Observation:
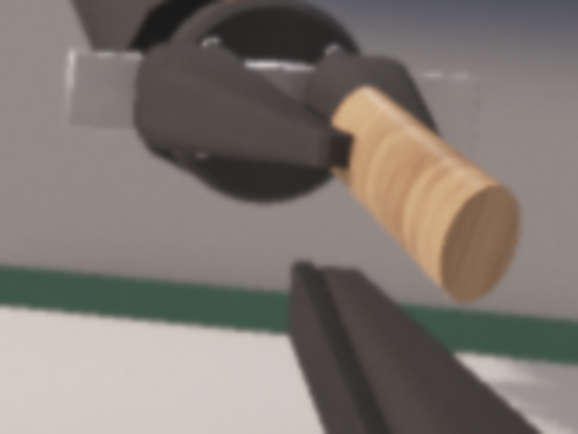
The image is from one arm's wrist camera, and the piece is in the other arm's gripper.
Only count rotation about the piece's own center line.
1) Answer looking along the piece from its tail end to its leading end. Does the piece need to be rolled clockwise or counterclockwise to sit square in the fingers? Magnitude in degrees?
Clockwise, 12°
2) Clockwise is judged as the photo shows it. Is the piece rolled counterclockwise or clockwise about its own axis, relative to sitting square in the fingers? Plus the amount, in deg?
Clockwise, 12°
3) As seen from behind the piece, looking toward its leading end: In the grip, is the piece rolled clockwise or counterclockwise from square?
Counterclockwise
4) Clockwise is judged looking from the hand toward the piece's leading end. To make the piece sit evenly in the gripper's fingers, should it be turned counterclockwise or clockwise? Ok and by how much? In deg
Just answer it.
Clockwise, 12°
